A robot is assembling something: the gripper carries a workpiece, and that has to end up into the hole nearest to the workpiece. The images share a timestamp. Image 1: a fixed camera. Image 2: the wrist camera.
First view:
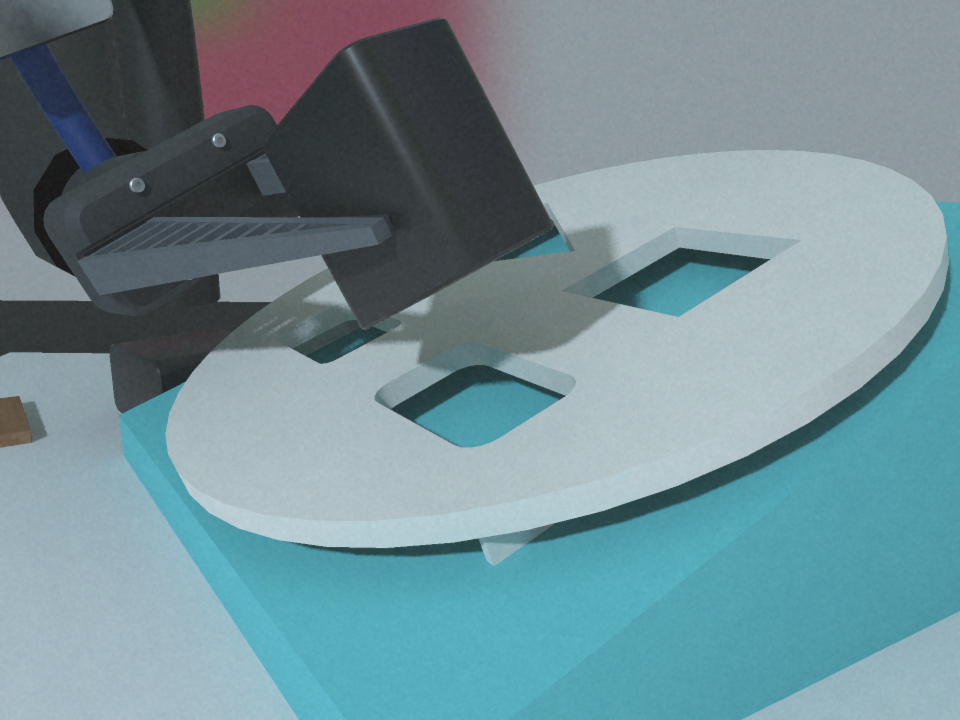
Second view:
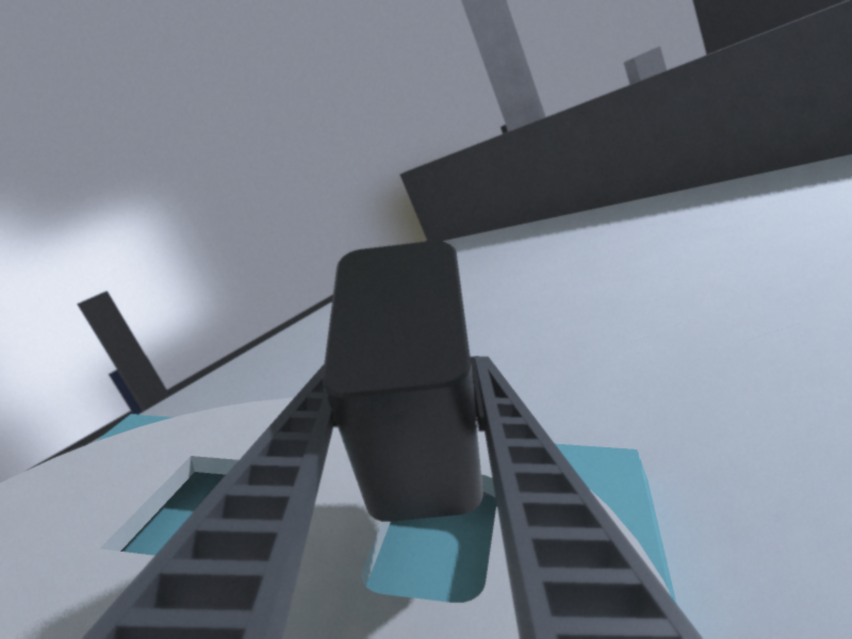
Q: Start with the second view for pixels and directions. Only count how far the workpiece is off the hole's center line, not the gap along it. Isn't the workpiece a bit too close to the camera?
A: No
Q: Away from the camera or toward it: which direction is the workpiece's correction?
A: Toward the camera.
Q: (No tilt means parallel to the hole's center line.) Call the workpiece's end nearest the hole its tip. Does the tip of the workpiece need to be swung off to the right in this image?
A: No.
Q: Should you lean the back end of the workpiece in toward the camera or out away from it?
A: away
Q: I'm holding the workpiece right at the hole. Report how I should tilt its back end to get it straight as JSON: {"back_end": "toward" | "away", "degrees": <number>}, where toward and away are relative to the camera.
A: {"back_end": "away", "degrees": 21}
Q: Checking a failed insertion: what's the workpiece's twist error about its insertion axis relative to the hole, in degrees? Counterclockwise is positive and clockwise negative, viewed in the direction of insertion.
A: 12°
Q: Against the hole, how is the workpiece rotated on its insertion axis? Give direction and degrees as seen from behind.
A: Anticlockwise 12°
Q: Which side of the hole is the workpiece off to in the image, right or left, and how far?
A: Left, 3.0 mm
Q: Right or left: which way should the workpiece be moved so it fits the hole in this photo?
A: right
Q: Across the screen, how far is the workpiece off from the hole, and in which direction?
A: 3.0 mm to the left
